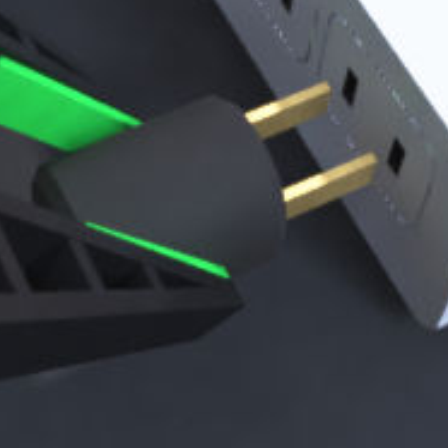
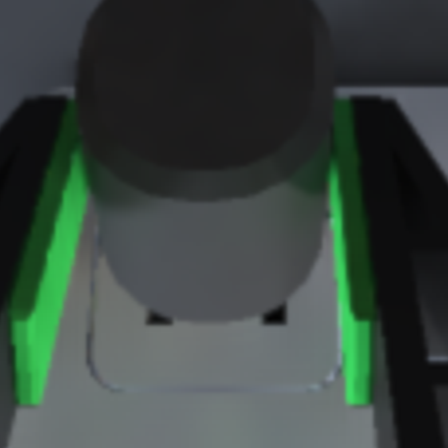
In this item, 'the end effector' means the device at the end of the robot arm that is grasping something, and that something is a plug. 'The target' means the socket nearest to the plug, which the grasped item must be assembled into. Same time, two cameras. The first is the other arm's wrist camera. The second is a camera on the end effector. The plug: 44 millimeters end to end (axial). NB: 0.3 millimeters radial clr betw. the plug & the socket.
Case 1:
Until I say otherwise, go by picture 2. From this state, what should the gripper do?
It's lined up and straight, so slide it straight in.
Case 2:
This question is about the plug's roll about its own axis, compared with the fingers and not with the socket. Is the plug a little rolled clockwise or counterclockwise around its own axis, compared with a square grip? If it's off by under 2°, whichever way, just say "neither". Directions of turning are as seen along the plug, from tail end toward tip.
neither
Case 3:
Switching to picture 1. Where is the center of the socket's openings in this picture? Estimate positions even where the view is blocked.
(372, 121)
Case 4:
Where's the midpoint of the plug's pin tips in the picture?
(350, 131)
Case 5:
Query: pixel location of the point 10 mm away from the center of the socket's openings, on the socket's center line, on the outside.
(311, 148)
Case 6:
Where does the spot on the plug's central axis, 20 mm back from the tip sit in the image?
(223, 184)
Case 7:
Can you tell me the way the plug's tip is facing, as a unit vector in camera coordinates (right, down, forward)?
[0.89, -0.35, 0.28]
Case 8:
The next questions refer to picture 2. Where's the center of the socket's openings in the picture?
(216, 293)
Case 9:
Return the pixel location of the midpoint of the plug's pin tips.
(216, 278)
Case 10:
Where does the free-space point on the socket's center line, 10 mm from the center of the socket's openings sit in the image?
(214, 254)
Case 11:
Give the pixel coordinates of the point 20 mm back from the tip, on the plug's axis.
(212, 193)
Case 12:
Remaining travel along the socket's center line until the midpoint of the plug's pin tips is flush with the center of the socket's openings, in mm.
3.6 mm
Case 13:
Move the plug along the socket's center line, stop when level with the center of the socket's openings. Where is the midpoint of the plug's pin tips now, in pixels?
(217, 292)
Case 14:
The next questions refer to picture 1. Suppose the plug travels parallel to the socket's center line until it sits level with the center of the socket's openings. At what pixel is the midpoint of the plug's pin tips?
(372, 121)
